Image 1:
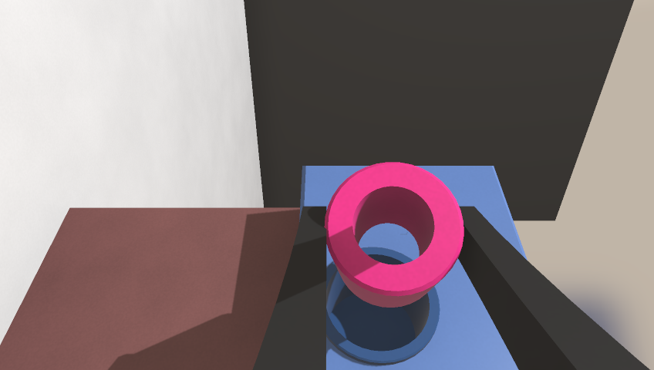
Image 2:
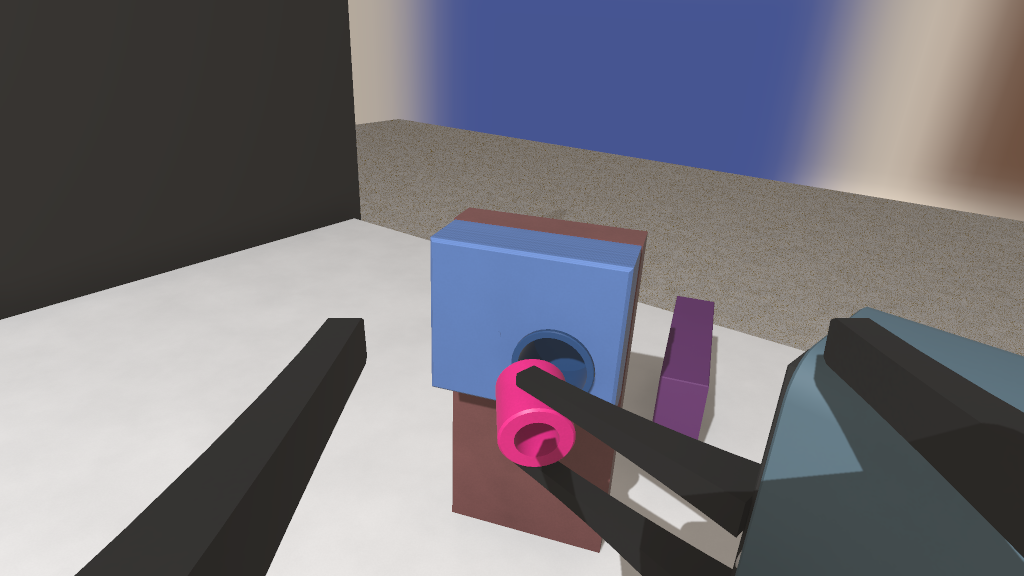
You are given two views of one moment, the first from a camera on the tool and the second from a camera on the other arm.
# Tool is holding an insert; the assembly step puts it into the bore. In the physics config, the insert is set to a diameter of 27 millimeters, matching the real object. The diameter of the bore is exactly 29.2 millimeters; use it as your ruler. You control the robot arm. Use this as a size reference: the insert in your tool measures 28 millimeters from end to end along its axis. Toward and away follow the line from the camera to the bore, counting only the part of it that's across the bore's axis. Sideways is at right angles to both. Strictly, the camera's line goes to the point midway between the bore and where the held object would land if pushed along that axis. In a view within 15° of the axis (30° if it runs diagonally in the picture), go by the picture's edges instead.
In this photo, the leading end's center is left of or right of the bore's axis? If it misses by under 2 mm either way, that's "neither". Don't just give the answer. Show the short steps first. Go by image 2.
Leading end at (530, 387), bore at (551, 369)
Gap along the axis ≈ 17.8 mm
Pushed straight in, it lands at (542, 364)
Its miss has a component of 10.4 px left
Scale that way ≈ 2.46 px/mm
Offset = 10.4 / 2.46 = 4.2 mm
Answer: Left
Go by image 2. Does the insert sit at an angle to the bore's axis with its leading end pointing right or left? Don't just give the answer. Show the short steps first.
Leading end at (530, 387)
20 mm back along its center line: (534, 423)
If it were straight, that would be at (515, 417)
The difference has a component of 20.7 px right
At about 2.85 px/mm, that's 20.7 / 2.85 = 7.3 mm
Its rear end leans asin(7.3 / 20) = 21° that way, so its leading end points left
Answer: Left
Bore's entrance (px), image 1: (377, 298)
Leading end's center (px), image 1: (388, 252)
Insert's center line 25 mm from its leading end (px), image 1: (392, 228)
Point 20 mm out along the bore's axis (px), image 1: (384, 261)
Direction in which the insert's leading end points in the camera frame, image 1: [0.10, 0.35, 0.93]
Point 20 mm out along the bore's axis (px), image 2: (538, 396)
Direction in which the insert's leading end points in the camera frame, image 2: [-0.05, -0.49, 0.87]
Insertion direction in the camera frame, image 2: [0.30, -0.37, 0.88]
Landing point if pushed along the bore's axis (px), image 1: (381, 286)
